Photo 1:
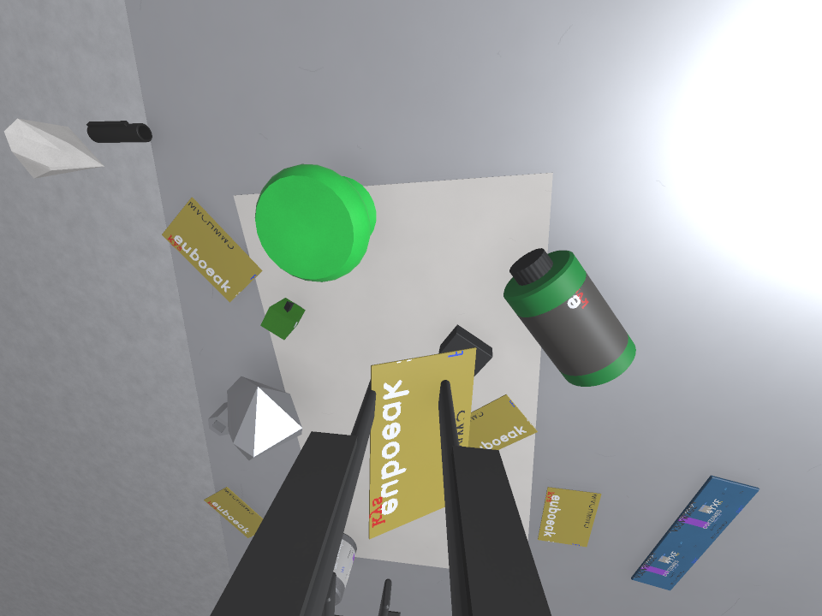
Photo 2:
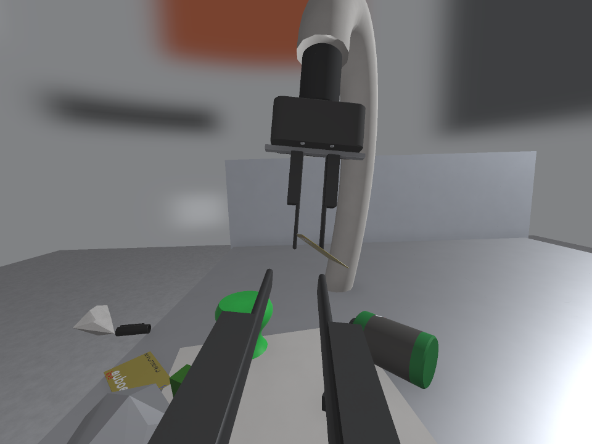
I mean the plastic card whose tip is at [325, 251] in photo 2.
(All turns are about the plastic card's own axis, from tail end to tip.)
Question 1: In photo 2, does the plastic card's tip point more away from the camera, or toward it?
Toward

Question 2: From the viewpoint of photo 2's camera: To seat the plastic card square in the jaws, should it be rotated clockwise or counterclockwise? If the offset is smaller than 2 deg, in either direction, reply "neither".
Counterclockwise

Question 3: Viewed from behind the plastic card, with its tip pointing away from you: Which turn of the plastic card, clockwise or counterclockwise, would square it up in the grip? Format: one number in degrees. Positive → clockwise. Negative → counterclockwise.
31

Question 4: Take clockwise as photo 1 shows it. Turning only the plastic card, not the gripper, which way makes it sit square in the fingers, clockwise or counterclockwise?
Clockwise

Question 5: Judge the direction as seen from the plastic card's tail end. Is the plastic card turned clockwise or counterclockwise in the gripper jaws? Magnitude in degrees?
31 deg counterclockwise
